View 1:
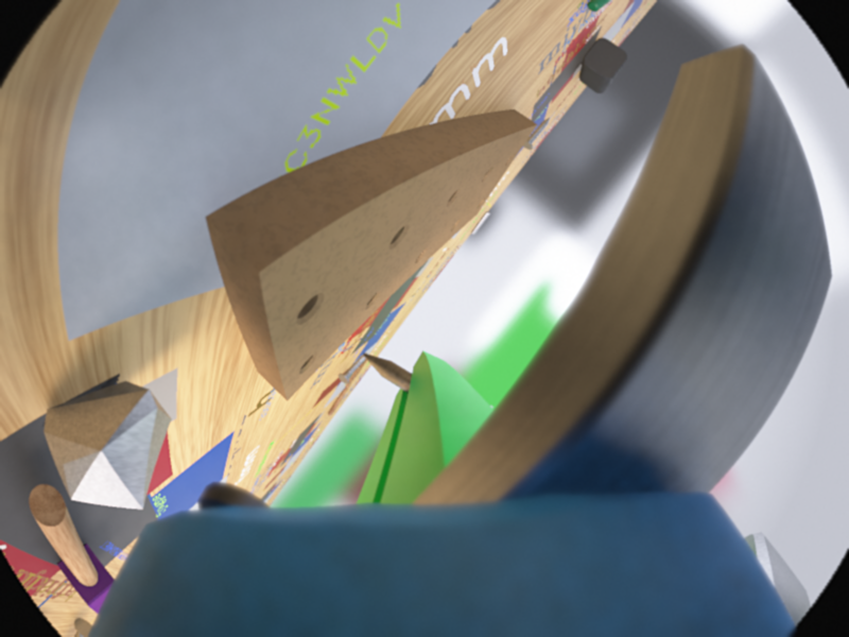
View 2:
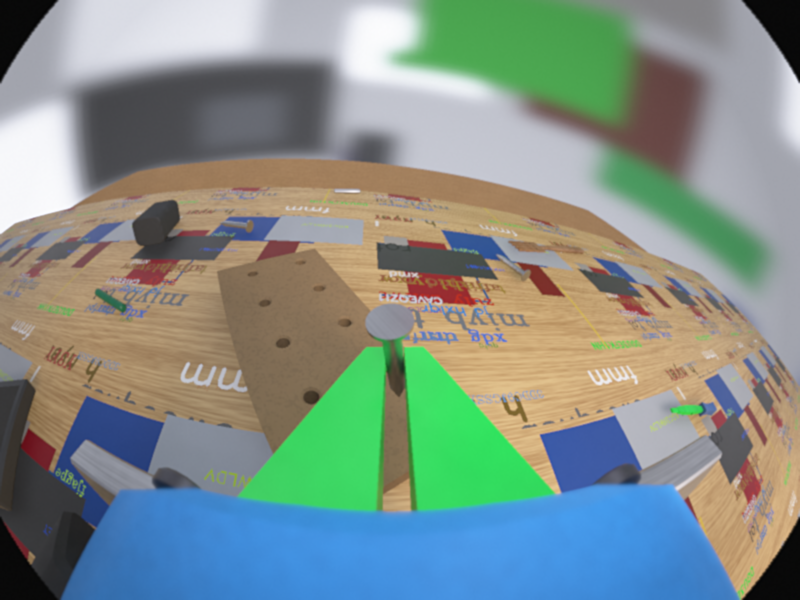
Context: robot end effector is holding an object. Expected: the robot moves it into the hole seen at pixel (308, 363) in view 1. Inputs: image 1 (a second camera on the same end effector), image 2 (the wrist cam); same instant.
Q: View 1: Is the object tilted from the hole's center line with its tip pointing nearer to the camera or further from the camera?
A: Further
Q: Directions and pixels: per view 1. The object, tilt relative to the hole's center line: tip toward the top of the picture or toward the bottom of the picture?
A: Down
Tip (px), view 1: (363, 354)
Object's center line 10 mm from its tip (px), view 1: (397, 375)
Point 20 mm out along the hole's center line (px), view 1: (367, 414)
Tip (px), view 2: (399, 396)
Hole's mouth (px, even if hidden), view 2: (429, 423)
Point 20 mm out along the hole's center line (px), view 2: (446, 387)
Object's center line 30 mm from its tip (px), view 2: (390, 330)
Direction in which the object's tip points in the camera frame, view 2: [0.06, 0.73, 0.68]
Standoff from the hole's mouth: 9.9 mm
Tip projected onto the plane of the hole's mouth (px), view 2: (394, 412)
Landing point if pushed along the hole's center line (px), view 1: (333, 328)
